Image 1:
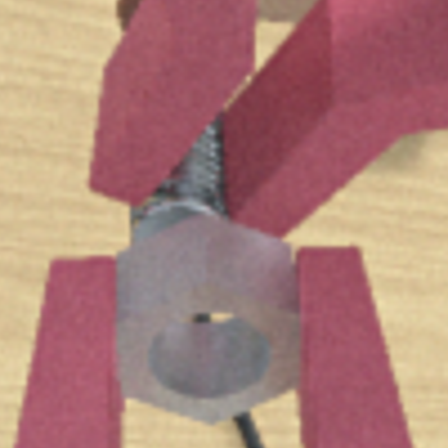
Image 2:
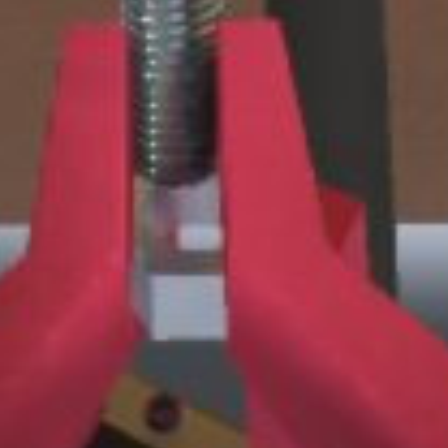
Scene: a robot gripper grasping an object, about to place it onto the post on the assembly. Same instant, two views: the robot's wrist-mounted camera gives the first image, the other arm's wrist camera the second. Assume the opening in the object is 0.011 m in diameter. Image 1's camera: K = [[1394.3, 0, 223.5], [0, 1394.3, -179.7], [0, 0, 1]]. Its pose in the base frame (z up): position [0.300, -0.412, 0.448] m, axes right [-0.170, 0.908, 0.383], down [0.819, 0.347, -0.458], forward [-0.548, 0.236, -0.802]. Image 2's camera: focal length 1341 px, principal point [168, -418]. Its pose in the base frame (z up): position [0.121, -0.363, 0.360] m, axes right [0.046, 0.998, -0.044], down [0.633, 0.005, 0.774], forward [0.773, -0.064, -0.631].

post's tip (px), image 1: [179, 240]
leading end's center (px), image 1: [206, 281]
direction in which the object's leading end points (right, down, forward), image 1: [-0.04, -0.49, 0.87]
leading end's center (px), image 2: [197, 205]
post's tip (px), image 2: [175, 154]
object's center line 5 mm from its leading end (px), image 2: [198, 242]
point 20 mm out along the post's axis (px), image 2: [179, 302]
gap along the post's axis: 5 mm
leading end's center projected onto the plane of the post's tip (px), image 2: [197, 164]
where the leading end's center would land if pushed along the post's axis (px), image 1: [204, 238]

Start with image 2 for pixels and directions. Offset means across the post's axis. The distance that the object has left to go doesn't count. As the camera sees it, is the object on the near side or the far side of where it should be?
the near side

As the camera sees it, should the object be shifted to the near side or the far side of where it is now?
the far side

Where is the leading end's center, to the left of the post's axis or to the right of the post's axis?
right

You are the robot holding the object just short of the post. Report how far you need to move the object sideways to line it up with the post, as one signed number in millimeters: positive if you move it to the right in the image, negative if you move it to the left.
-2 mm

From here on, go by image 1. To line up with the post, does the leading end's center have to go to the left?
yes

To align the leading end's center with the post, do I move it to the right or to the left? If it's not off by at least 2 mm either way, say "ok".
left

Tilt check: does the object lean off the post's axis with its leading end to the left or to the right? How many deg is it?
0°

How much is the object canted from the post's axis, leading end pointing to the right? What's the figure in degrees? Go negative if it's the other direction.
0

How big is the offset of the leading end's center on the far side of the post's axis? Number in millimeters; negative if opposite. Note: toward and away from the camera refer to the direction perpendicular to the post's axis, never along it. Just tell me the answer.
0
